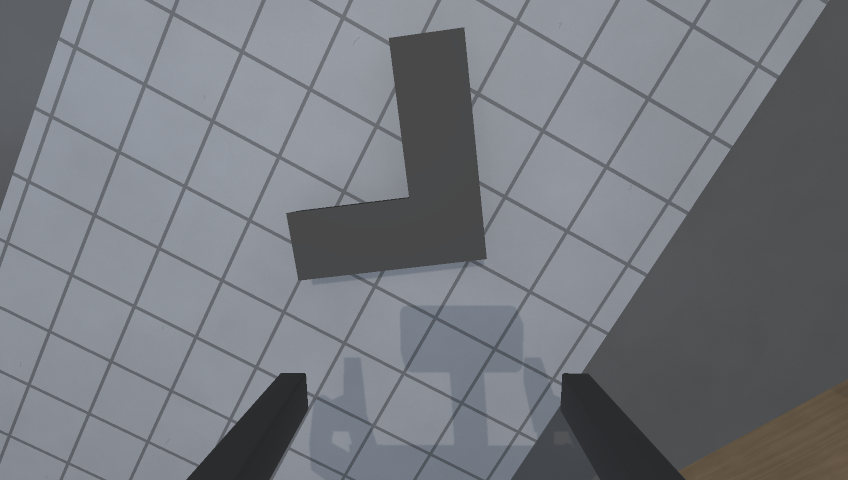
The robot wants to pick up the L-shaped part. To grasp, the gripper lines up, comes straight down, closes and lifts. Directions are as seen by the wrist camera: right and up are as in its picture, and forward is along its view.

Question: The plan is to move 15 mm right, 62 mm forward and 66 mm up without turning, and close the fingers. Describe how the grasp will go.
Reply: A finger hits the L-shaped part on the way in.

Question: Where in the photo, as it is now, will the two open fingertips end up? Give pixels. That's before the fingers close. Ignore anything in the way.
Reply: (380, 199) and (541, 198)
